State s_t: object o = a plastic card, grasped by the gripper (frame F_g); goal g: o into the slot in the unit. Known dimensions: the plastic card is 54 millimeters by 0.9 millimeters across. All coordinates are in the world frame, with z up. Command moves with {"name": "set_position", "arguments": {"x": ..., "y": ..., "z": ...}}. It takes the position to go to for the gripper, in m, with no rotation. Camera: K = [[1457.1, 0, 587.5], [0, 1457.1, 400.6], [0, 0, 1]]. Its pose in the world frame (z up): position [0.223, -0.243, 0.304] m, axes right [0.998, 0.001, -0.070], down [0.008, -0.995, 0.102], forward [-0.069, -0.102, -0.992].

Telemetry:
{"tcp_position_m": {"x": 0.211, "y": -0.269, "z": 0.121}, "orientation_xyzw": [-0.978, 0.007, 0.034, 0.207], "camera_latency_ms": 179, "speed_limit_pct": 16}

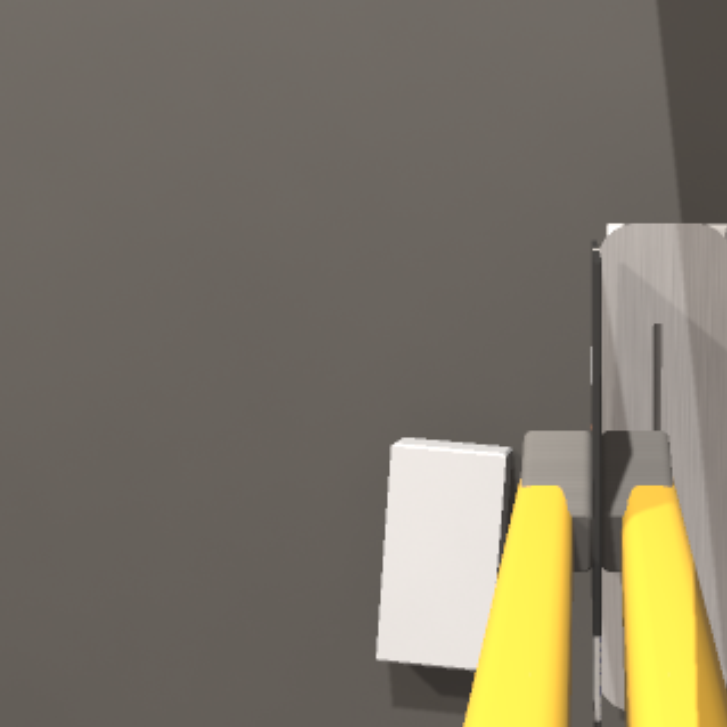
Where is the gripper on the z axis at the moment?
0.121 m

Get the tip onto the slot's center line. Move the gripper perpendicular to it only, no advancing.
{"name": "set_position", "arguments": {"x": 0.222, "y": -0.283, "z": 0.121}}

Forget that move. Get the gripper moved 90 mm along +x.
{"name": "set_position", "arguments": {"x": 0.301, "y": -0.269, "z": 0.121}}
